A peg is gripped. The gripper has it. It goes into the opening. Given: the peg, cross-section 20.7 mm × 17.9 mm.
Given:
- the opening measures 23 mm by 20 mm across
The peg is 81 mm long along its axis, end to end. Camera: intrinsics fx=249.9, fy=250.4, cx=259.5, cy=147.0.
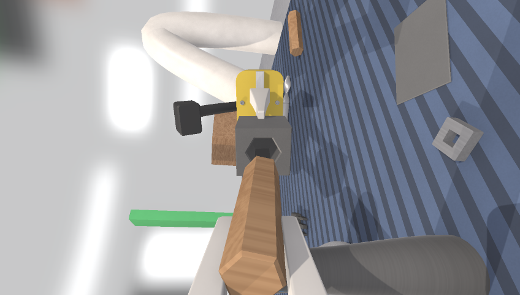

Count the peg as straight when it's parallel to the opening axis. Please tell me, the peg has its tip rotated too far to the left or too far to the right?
Too far to the right.

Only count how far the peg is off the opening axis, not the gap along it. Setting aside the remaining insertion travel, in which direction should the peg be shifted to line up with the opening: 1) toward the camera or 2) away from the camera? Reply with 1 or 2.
1

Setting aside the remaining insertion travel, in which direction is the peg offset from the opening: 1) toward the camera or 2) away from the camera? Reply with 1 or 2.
2

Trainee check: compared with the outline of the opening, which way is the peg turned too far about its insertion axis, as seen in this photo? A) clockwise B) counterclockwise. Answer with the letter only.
A

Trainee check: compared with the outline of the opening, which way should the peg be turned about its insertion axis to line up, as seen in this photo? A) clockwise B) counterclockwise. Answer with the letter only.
B

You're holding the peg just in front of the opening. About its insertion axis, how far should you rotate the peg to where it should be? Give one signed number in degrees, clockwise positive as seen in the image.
-12°

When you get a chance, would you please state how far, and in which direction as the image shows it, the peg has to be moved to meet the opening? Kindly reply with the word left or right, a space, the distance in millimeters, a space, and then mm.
right 1.6 mm

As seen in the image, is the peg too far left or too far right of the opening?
Too far left

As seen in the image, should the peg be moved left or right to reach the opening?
Right
